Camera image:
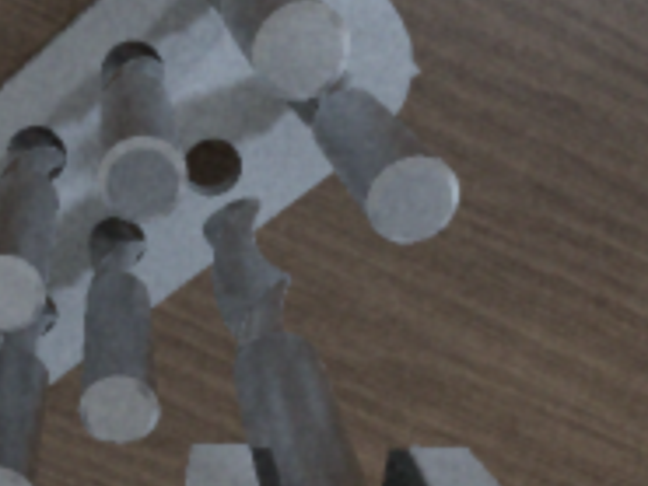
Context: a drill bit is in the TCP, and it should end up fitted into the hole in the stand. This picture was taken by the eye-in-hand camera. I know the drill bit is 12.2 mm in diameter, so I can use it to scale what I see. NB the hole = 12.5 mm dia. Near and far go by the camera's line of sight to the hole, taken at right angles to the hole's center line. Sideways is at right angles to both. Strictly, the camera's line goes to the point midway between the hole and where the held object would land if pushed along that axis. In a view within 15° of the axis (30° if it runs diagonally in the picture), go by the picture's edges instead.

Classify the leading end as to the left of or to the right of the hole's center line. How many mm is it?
0.8 mm right
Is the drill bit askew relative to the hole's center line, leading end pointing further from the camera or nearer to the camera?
nearer
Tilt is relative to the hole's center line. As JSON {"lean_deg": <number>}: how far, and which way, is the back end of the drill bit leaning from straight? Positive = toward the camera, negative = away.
{"lean_deg": -3}
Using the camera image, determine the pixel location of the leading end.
(231,217)
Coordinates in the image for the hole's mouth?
(212,168)
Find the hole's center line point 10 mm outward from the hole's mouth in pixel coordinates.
(216,183)
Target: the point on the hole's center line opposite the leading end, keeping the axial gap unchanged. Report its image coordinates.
(225,210)
